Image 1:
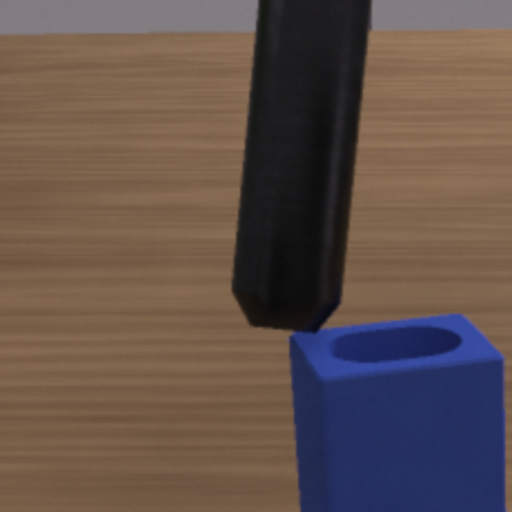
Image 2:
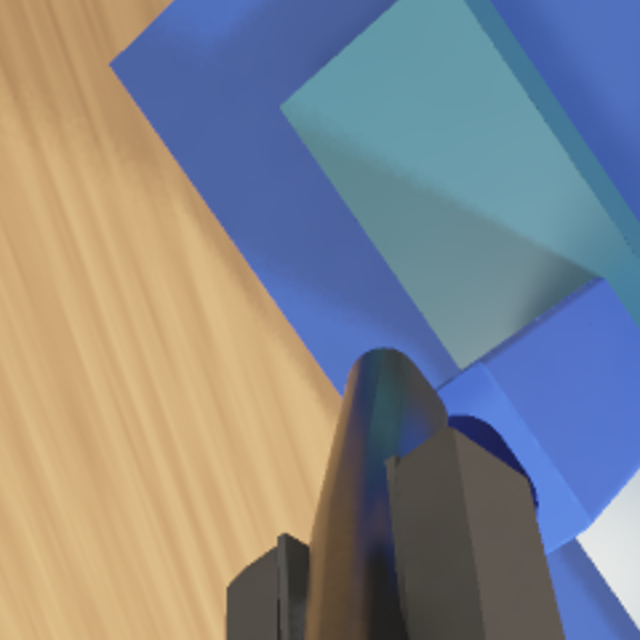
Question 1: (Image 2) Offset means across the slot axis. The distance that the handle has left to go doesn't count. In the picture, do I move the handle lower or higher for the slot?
Move it lower in the picture.

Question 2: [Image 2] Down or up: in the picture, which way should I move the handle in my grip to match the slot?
down

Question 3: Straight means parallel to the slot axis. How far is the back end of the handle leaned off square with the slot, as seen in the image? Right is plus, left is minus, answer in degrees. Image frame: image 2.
21°

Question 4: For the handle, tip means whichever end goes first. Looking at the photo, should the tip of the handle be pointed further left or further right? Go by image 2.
It should be pointed further right.

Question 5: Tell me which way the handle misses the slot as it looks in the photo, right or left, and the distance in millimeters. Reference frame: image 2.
Left, 9 millimeters

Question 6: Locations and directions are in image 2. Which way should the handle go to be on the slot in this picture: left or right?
right

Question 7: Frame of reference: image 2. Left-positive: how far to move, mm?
-9 mm

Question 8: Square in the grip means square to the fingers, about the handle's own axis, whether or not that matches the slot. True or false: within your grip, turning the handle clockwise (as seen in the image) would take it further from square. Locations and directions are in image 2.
True

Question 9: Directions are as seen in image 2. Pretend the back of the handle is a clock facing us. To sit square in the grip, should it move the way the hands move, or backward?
It should move backward, 4°.
